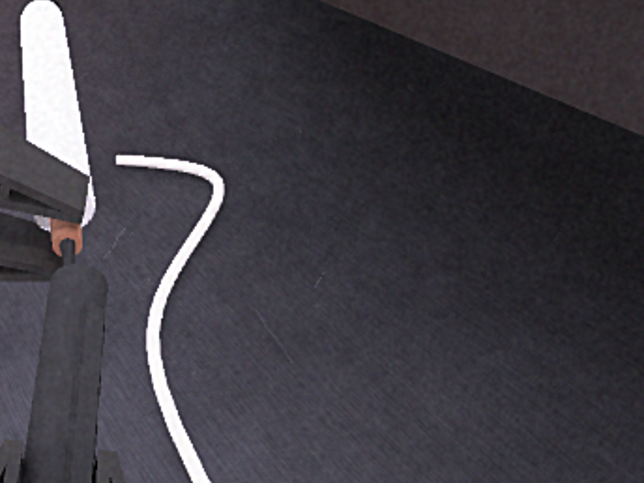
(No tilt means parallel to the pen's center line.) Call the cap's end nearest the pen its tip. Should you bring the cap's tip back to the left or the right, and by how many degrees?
The left, 9°
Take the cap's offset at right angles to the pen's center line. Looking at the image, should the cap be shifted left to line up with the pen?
Yes
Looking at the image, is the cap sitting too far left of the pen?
No
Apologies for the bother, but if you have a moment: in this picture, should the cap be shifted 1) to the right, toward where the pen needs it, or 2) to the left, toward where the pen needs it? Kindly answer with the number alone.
2
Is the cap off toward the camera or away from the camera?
away from the camera
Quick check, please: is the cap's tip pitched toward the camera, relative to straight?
Yes
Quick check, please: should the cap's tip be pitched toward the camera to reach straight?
No
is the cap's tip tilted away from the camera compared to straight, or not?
no
